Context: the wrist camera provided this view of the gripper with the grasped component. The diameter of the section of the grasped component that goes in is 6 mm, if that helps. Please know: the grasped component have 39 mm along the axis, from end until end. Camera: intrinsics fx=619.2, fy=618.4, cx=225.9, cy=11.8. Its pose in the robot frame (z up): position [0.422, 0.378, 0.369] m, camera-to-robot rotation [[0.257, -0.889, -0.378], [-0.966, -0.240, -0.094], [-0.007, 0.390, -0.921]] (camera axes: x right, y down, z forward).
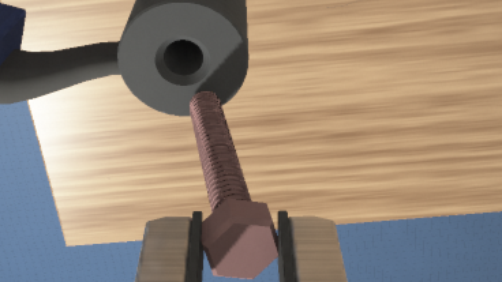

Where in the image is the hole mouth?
(182, 61)

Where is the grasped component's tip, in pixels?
(204, 104)

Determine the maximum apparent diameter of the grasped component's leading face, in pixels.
31

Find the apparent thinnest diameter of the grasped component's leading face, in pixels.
27

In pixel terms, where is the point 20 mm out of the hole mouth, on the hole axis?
(172, 122)

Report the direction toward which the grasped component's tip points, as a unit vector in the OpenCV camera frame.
[-0.16, -0.33, 0.93]

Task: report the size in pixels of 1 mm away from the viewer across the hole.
4.9

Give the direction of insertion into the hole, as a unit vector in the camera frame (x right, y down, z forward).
[0.01, -0.39, 0.92]

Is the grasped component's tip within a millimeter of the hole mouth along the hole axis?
Yes

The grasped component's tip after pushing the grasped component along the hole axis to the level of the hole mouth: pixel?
(204, 102)

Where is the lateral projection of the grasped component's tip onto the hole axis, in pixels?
(182, 62)

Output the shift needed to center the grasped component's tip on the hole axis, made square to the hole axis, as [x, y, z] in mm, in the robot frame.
[7.4, 5.9, 0.0]

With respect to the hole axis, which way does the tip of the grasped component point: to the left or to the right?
Left

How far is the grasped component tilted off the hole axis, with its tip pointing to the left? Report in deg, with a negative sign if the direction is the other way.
9.4

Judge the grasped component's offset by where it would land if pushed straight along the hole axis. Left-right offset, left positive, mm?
-4.9 mm

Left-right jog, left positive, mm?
4.9 mm

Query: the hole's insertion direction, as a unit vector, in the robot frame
[0.00, -0.01, -1.00]

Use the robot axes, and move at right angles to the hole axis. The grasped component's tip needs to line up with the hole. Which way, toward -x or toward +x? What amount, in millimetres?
7.4 mm +x

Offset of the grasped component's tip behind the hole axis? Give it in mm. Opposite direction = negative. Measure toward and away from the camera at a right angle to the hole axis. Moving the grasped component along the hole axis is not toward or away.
8.1

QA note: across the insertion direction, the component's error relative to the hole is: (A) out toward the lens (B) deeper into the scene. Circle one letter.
B

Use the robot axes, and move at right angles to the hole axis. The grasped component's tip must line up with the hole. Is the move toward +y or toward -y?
+y

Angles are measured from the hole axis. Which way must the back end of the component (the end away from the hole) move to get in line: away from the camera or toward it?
Away from the camera

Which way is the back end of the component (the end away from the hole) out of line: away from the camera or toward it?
Toward it

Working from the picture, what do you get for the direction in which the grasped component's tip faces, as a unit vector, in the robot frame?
[-0.10, 0.15, -0.98]
